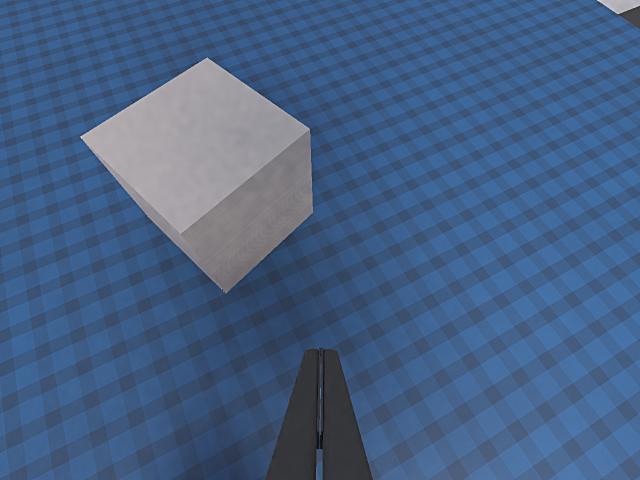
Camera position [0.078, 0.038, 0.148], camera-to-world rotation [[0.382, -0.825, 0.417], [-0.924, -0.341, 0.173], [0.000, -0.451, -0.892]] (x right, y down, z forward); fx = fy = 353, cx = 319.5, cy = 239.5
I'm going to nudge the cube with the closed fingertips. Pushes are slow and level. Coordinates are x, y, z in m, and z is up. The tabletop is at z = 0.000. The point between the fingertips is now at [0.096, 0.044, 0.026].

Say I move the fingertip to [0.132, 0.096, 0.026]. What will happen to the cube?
It slides along with almost no turn.

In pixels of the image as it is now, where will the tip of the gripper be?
[236, 216]

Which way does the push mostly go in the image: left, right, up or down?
up

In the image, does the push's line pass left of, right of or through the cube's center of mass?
Through it
